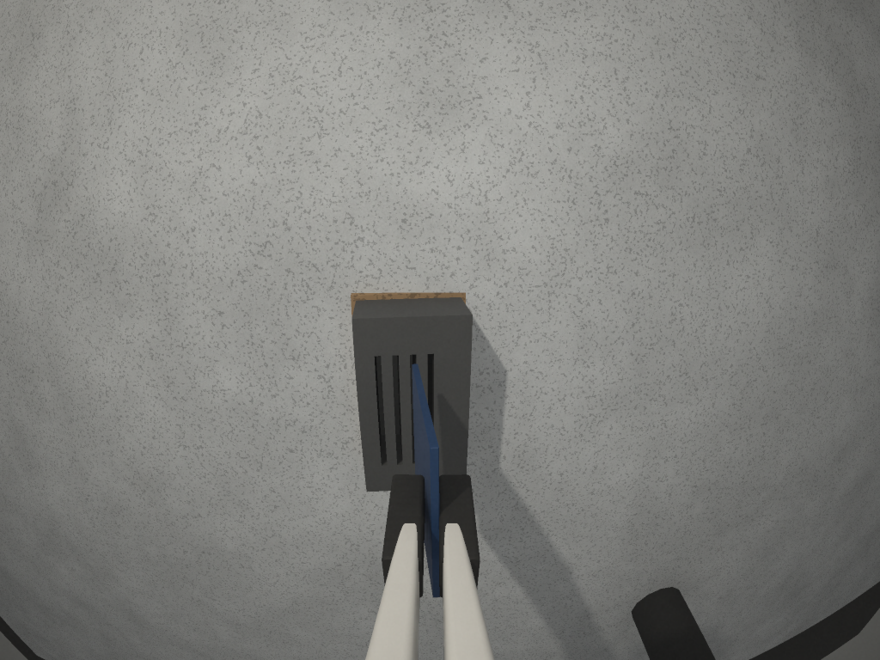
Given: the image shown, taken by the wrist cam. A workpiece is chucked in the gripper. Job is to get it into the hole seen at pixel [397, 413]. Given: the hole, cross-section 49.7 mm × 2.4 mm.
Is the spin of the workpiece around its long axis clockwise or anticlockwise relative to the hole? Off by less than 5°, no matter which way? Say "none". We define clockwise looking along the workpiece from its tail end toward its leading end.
none

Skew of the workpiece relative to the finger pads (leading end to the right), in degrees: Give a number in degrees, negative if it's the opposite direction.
-7

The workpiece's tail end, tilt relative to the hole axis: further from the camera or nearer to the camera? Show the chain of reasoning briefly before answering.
If it were straight, the workpiece would be seen about 32° from end-on
It's seen about 27° from end-on
Its tail end leans 32 - 27 = 5° nearer to the camera, so its leading end points further from the camera
=> nearer
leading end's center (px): (416, 428)
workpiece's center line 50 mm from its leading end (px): (431, 511)
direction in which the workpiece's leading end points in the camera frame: [-0.13, -0.24, 0.96]
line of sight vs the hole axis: 30°

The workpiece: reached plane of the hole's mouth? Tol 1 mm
no
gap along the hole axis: 13.5 mm
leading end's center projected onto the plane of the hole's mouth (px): (413, 410)
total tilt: 5°
